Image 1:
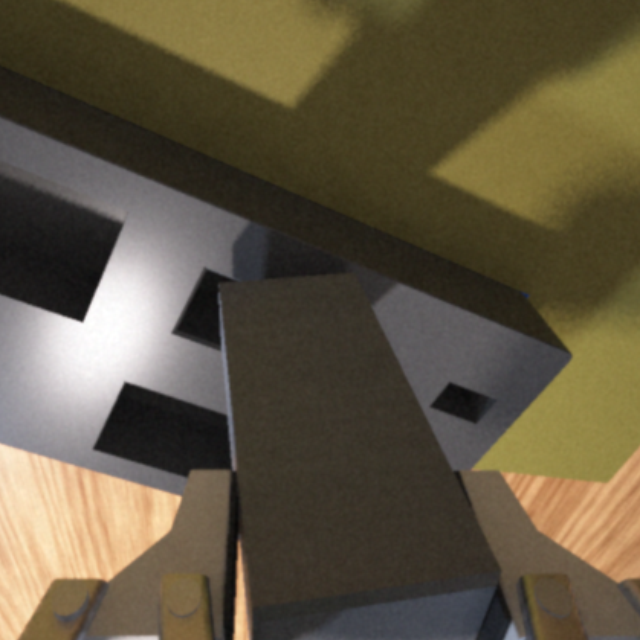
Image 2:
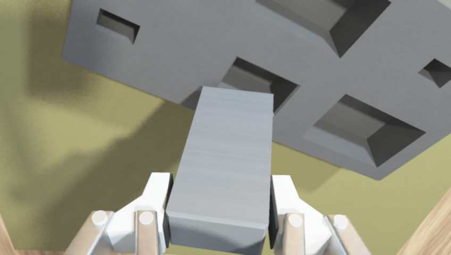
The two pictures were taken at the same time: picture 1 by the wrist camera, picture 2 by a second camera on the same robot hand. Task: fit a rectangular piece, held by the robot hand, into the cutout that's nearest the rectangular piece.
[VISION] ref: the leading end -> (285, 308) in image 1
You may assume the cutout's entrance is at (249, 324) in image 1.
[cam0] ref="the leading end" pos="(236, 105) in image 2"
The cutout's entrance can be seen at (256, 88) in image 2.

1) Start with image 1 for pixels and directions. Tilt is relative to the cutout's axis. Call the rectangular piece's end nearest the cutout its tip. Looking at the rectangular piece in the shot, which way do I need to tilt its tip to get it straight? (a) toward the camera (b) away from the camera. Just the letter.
b
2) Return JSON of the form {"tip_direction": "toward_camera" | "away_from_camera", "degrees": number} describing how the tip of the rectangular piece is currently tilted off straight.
{"tip_direction": "toward_camera", "degrees": 3}
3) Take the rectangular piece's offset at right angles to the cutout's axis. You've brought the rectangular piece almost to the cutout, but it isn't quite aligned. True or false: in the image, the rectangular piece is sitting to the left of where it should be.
False
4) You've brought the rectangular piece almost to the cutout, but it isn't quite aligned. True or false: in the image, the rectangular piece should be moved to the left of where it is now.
True
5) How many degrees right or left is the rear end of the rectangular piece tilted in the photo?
6° right.
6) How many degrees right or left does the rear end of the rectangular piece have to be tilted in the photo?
6° left.
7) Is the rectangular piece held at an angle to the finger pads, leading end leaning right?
no
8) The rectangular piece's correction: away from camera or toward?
Away from the camera.
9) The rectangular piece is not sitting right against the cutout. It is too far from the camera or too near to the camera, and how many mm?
Too near to the camera, by 7.8 mm.
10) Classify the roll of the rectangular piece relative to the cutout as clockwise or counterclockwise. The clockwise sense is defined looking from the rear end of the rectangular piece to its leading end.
counterclockwise
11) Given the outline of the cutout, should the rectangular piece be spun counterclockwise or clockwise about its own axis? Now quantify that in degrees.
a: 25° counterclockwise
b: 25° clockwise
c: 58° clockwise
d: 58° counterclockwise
b
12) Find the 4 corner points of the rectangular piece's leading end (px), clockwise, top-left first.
(223, 283), (348, 274), (342, 331), (225, 341)
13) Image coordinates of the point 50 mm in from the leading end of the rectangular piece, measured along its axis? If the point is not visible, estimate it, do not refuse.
(333, 484)
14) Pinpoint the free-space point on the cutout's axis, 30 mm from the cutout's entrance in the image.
(249, 407)
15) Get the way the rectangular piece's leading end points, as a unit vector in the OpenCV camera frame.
[-0.13, -0.48, 0.87]
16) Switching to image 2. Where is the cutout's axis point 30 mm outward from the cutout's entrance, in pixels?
(260, 132)
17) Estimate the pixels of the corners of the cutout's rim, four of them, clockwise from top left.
(237, 58), (298, 86), (273, 114), (215, 90)
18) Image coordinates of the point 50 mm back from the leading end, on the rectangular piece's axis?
(224, 183)
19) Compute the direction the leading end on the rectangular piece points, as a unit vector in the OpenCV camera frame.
[0.13, -0.67, 0.73]
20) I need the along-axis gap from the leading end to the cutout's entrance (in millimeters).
4.3 mm
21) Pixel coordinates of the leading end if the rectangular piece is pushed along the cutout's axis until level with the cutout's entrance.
(236, 100)
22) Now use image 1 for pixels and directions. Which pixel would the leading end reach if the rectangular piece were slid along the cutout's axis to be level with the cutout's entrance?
(284, 299)
